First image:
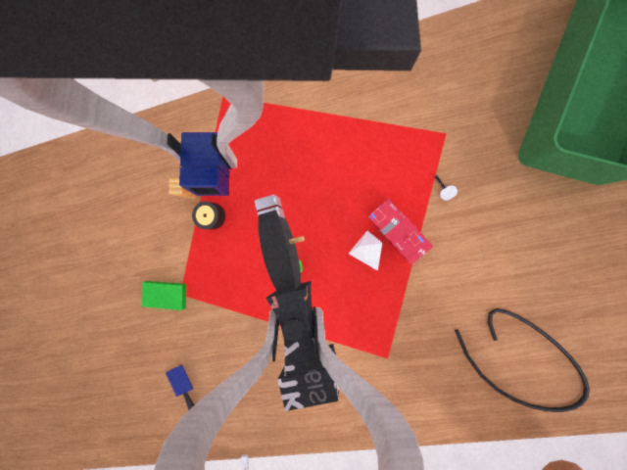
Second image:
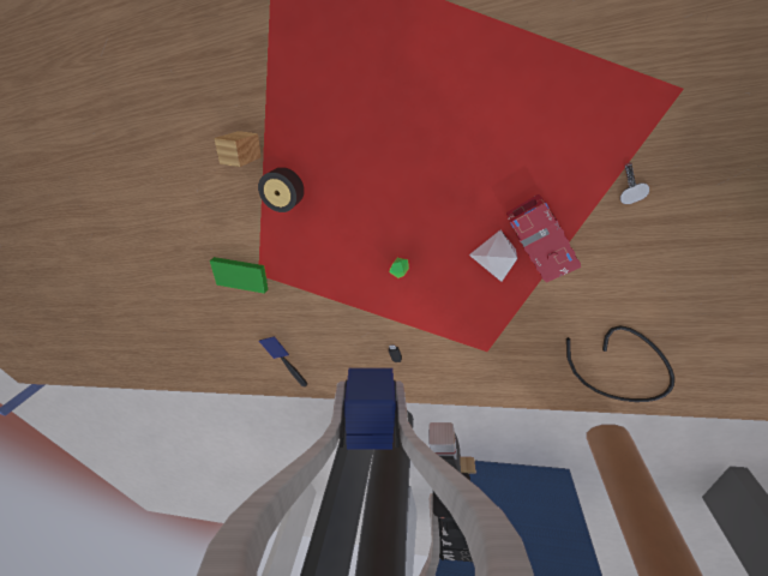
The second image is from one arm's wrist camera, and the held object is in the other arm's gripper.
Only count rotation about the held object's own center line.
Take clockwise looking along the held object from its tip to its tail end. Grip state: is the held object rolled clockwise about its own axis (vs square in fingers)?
Yes

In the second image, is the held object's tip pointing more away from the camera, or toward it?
Toward

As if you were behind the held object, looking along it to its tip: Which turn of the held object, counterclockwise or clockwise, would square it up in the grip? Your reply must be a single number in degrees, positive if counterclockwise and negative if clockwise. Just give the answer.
-11

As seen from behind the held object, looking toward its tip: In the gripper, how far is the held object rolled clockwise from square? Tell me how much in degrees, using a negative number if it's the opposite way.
-11
